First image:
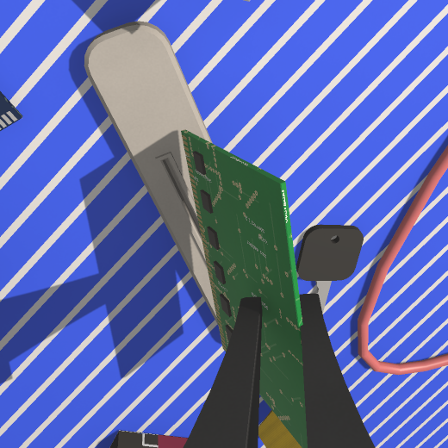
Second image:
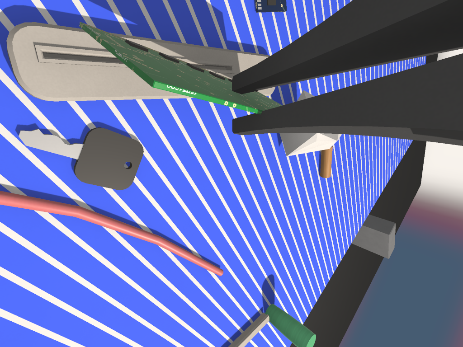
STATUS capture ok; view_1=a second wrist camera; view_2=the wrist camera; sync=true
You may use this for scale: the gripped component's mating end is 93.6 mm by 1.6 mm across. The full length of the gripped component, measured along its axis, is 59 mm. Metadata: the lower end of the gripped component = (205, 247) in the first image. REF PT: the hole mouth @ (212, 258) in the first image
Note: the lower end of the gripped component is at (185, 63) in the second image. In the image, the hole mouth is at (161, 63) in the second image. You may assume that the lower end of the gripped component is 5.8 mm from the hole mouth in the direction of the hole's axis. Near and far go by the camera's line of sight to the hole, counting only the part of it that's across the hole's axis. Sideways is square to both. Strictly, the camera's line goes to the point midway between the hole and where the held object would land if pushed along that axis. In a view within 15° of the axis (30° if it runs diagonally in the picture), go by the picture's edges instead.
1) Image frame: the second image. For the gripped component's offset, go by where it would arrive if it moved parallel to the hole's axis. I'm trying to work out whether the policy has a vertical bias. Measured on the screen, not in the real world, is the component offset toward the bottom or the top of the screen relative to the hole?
Bottom

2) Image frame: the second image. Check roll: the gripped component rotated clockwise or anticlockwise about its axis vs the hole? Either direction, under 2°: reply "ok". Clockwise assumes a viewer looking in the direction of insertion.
Clockwise

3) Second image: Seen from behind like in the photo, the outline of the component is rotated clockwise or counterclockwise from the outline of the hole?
clockwise

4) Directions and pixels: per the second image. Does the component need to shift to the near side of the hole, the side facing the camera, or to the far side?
near

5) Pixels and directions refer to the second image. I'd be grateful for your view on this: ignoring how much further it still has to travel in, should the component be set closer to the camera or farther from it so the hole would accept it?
closer

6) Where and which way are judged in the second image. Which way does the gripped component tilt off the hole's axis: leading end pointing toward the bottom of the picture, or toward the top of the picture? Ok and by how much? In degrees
21.6° up

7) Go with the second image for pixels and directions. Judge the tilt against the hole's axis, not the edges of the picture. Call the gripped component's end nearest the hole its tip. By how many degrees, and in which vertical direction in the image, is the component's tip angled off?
21.6° up
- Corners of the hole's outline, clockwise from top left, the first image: (164, 165), (170, 163), (251, 333), (247, 335)
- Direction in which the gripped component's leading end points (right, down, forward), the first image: [-0.57, -0.20, 0.80]
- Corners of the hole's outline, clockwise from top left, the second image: (48, 51), (230, 66), (230, 70), (50, 57)
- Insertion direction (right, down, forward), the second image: [-0.67, -0.23, 0.71]
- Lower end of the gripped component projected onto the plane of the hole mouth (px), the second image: (180, 64)
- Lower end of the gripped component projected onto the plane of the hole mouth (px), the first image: (203, 238)
